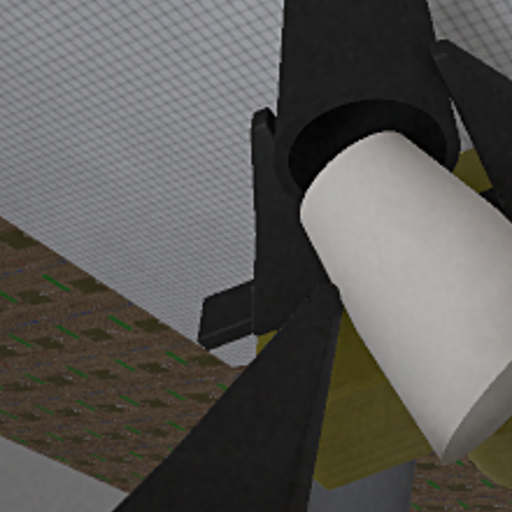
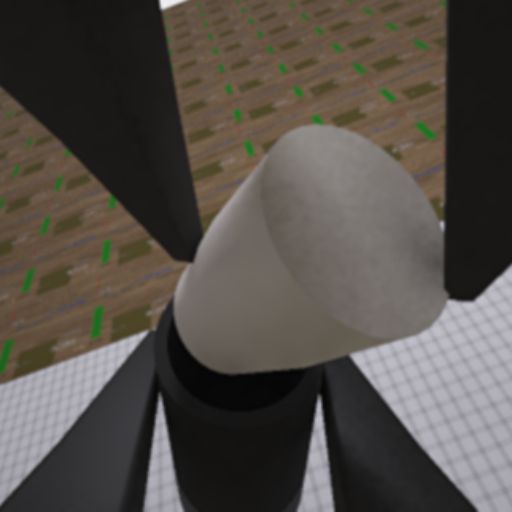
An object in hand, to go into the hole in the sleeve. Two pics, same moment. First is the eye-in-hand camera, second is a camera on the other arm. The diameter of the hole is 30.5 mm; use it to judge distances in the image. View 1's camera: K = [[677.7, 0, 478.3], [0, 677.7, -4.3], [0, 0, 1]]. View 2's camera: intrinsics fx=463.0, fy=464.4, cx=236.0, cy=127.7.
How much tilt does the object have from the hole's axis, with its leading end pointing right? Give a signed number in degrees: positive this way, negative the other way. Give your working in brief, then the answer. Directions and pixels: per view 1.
Leading end at (357, 182)
30 mm back along its center line: (461, 307)
If it were straight, that would be at (367, 338)
The difference has a component of 98.7 px right
At about 6.47 px/mm, that's 98.7 / 6.47 = 15.3 mm
Its rear end leans asin(15.3 / 30) = 31° that way, so its leading end points left
Final answer: -31
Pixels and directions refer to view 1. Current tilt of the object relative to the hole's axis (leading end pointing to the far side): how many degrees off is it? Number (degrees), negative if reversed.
-8
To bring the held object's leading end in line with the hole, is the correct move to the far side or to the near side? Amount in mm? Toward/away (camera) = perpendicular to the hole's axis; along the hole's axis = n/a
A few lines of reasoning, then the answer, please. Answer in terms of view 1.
View 1: leading end at (357, 182), hole at (369, 157)
View 2: leading end at (228, 309), hole at (239, 335)
Let g be the gap along the axis, d the offset away from view 1's camera, and s the offset to the right in view 1
s ≈ -2.7 mm
In view 1 it looks 4.1 mm out along the axis: 0.73 g + 0.68 d + 0.01 s = 4.1
In view 2 it looks 4.9 mm out along the axis: 0.55 g - 0.78 d - 0.31 s = 4.9
Solving: g = 6.3 mm, d = -0.7 mm
Final answer: Far side, 0.7 mm
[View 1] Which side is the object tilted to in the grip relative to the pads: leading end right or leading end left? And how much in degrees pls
Left, 42°
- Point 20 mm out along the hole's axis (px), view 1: (377, 245)
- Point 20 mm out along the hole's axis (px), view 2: (239, 271)
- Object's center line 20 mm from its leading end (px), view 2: (275, 276)
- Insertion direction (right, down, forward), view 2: [0.01, 0.84, 0.54]
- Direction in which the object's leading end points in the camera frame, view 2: [-0.43, 0.56, 0.71]
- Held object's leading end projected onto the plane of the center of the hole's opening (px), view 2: (229, 328)
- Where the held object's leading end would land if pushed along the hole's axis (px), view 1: (355, 156)
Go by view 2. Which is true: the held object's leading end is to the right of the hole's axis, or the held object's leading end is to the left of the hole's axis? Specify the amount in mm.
Left, 2.2 mm
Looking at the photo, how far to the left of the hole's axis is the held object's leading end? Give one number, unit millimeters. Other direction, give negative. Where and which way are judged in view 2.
2.2
